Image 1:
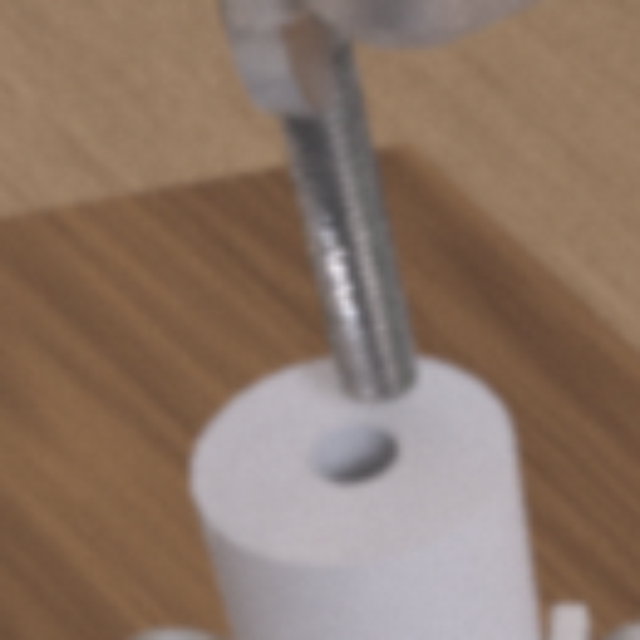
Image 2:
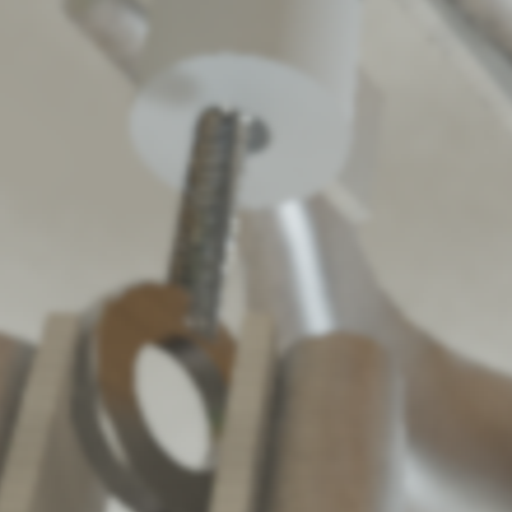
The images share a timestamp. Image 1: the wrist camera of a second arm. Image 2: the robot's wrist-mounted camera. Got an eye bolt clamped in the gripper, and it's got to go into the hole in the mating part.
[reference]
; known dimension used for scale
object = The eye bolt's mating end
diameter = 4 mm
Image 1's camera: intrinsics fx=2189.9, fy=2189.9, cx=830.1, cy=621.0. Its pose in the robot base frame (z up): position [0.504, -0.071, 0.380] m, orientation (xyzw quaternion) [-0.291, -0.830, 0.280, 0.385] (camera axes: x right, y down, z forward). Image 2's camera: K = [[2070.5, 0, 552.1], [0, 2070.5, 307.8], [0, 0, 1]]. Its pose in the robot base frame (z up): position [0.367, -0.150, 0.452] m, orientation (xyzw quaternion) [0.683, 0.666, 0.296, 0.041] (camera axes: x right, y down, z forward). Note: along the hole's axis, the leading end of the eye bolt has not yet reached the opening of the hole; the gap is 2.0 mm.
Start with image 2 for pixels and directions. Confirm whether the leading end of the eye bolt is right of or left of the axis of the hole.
left

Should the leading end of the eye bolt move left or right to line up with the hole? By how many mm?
1.3 mm right

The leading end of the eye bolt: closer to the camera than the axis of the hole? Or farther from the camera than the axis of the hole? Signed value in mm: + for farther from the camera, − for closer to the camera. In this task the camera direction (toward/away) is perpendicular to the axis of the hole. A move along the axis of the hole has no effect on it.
-3.1

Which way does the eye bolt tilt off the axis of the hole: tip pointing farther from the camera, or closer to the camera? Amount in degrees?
0°
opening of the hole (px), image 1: (353, 454)
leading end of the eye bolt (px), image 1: (380, 382)
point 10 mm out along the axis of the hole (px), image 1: (320, 292)
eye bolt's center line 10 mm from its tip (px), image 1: (344, 214)
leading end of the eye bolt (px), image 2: (223, 122)
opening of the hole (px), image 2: (240, 134)
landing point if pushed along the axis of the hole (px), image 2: (226, 102)
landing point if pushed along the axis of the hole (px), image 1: (386, 413)

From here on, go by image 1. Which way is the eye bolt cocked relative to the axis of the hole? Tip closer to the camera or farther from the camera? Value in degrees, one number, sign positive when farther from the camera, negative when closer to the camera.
-1

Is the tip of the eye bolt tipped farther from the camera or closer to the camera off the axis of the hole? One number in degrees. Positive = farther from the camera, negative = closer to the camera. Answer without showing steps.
-1
